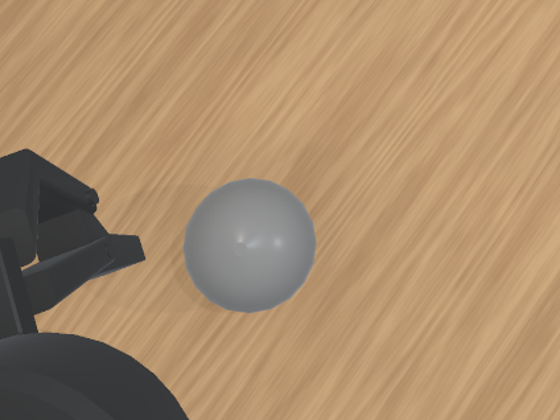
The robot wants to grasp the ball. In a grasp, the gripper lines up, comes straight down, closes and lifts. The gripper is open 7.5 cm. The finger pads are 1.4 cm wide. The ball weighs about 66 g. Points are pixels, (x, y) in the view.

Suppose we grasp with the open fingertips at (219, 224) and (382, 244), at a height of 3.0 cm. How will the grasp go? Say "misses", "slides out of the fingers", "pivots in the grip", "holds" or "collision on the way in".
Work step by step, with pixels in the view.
Way in: a finger hits the ball at (204, 241).
Answer: collision on the way in
